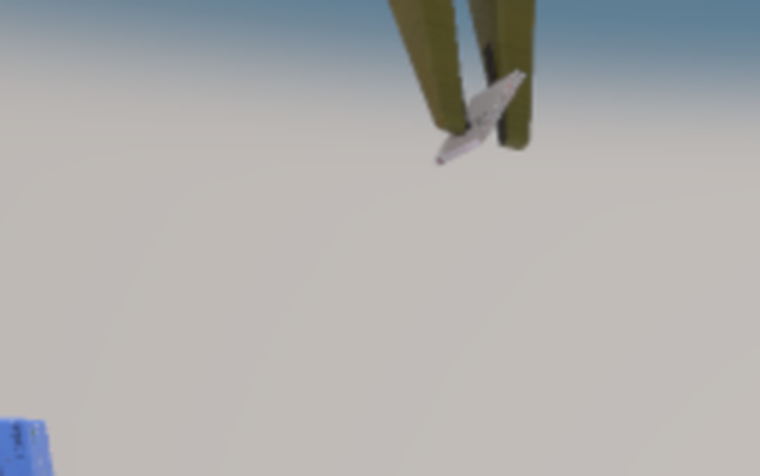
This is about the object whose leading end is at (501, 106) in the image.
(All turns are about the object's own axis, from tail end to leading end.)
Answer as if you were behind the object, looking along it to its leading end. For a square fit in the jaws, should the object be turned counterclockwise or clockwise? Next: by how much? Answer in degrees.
Clockwise, 28°
